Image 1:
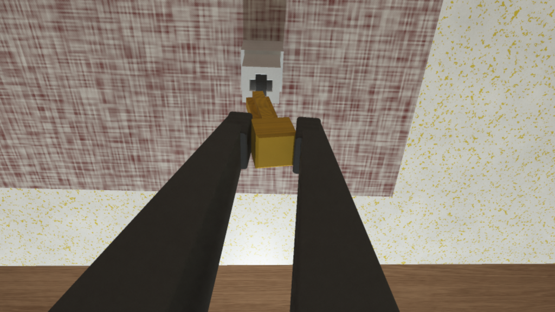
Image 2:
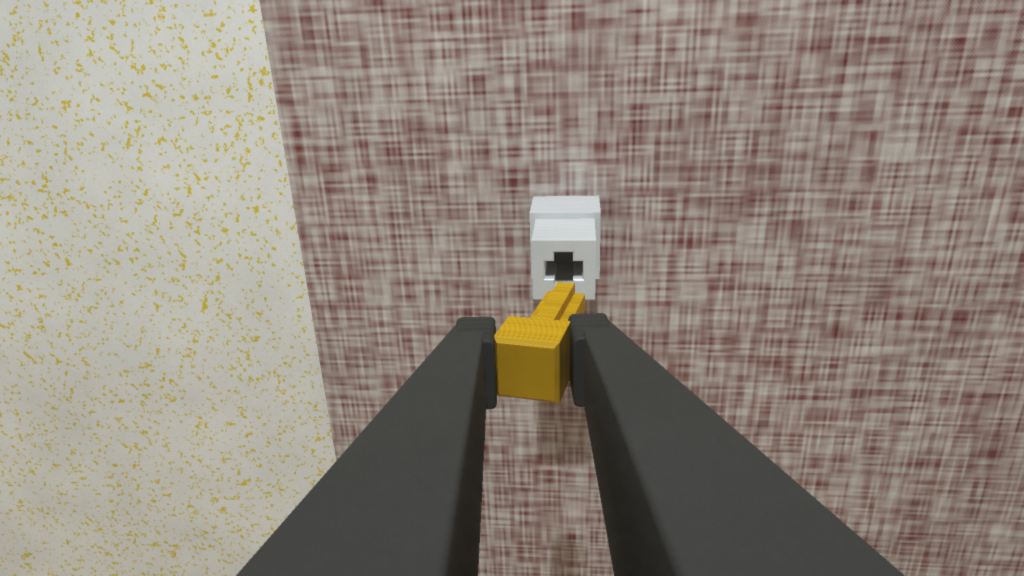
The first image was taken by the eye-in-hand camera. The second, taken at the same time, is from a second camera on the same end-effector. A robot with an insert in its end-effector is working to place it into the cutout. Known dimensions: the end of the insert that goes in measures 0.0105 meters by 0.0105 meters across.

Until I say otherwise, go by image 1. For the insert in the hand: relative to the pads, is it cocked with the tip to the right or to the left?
left
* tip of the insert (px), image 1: (257, 101)

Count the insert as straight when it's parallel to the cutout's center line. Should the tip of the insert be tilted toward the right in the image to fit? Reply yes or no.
yes

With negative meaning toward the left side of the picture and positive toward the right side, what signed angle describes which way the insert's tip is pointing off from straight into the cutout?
-11°
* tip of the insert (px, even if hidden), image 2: (566, 299)
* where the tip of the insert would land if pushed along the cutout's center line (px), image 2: (567, 271)
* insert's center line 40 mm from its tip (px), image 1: (274, 147)
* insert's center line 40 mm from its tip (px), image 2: (529, 365)
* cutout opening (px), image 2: (563, 270)
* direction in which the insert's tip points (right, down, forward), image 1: [-0.20, -0.55, 0.81]
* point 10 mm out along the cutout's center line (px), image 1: (260, 92)
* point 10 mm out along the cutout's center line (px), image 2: (562, 282)

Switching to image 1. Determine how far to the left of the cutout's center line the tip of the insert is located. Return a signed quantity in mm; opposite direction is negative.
1.3

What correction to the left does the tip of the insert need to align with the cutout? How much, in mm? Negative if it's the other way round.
-1.3

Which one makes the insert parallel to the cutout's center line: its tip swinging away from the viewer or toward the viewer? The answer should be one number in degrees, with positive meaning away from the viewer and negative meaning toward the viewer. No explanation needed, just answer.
1

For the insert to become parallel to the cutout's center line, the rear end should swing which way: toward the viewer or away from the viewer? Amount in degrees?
toward, 1°
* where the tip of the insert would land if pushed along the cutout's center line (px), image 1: (258, 84)
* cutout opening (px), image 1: (260, 85)

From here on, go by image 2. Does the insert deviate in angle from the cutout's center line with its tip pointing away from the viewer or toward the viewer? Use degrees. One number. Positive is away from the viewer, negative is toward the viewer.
1
